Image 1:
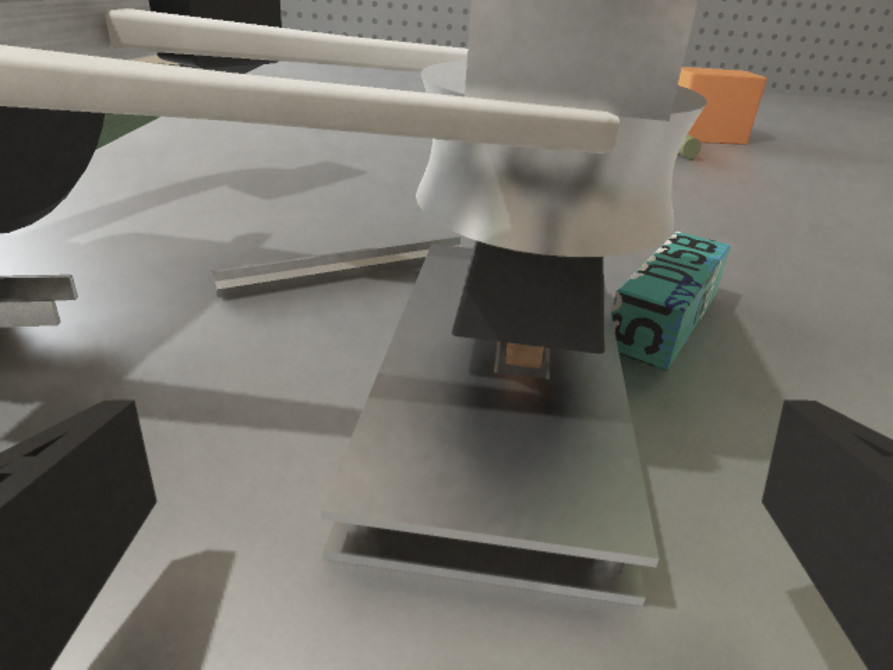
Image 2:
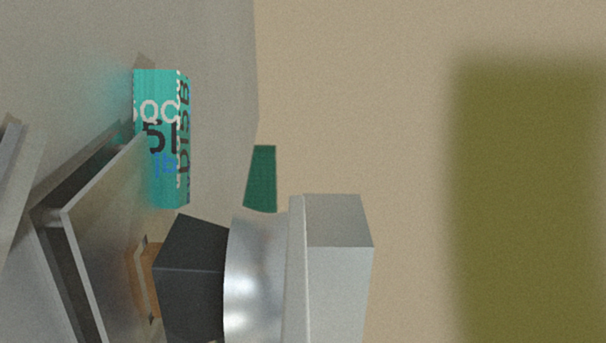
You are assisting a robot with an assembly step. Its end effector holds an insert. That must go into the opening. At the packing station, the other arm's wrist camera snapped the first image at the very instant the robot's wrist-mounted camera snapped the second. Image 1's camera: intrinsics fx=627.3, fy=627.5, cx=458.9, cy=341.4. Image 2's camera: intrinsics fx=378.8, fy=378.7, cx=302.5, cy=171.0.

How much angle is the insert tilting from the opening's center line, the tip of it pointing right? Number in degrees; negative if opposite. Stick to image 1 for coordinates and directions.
0.0

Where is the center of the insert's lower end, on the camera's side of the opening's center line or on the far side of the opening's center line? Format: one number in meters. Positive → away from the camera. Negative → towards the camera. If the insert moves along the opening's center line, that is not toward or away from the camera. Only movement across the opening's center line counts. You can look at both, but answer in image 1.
0.000
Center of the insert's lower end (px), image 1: (524, 334)
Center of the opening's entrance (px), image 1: (523, 336)
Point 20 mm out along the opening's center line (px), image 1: (535, 258)
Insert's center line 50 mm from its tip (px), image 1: (556, 114)
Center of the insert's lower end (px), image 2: (149, 280)
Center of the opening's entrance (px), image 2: (148, 280)
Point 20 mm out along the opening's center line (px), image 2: (202, 281)
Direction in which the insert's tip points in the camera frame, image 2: [-1.00, -0.01, -0.02]
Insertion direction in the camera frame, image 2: [-1.00, -0.01, -0.02]
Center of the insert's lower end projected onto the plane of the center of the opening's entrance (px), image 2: (148, 280)
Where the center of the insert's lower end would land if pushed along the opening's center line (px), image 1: (523, 336)
